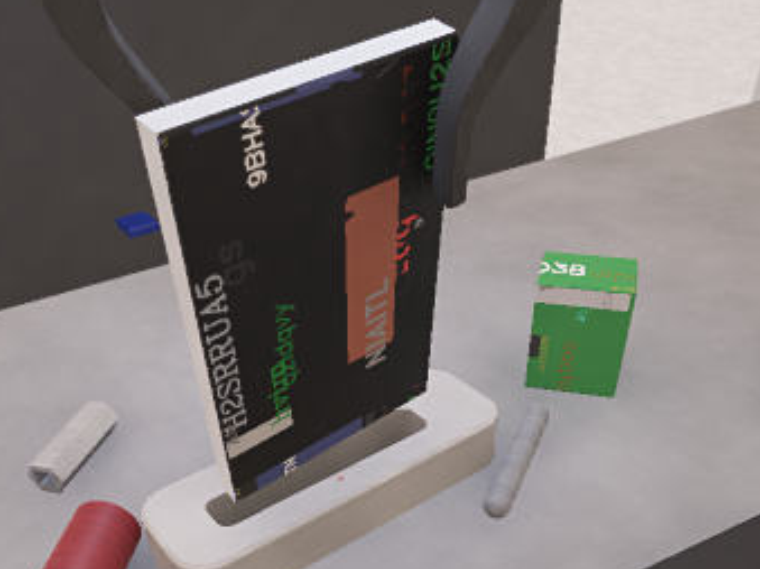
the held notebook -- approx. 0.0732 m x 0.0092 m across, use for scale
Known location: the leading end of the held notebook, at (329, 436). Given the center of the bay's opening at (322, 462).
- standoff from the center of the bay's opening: 9 mm

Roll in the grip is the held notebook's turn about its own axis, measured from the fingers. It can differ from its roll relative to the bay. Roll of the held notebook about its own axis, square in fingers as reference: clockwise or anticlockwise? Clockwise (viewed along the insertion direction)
anticlockwise

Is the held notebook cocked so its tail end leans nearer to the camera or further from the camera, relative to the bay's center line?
nearer

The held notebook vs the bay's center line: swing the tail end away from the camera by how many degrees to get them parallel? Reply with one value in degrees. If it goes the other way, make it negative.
10

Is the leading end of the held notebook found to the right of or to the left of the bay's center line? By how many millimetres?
3 mm right

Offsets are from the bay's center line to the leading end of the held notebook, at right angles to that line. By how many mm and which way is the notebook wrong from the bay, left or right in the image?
3 mm right
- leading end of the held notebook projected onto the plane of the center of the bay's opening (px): (331, 458)

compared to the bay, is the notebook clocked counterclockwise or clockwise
counterclockwise

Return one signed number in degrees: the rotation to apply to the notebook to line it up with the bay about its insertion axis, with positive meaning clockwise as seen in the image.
2
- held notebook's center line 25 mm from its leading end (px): (326, 376)

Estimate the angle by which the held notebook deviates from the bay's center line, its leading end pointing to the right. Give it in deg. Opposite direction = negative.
-2

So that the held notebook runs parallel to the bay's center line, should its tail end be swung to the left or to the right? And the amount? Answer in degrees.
2° left
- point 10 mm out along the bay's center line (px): (319, 437)
